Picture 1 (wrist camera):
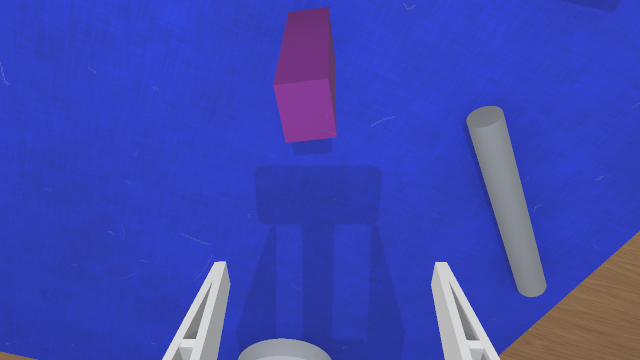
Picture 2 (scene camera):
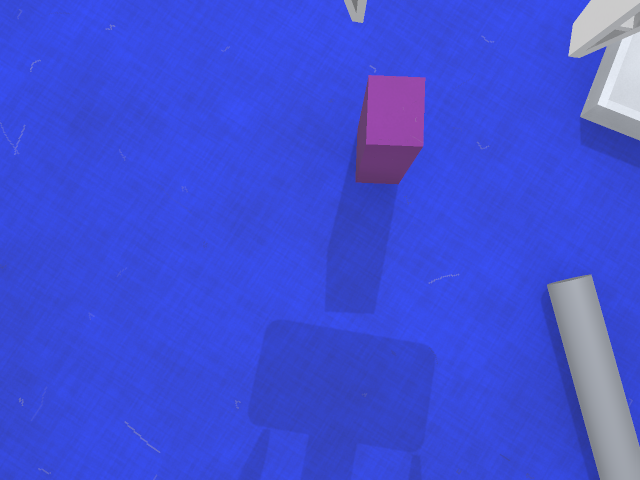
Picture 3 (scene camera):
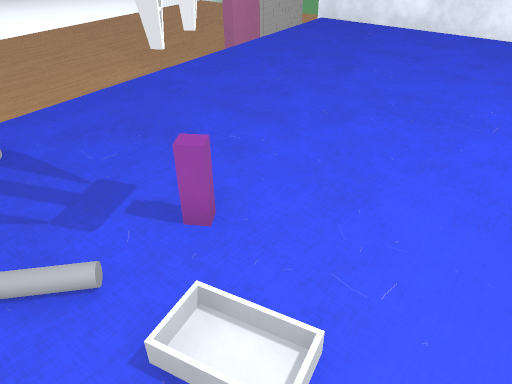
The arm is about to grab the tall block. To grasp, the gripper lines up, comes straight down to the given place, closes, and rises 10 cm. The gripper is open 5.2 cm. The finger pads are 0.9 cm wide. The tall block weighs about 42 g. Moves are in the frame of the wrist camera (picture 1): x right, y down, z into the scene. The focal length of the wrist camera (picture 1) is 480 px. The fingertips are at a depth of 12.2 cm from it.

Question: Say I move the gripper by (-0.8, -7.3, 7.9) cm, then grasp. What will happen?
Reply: It's held firmly, and lifts cleanly.
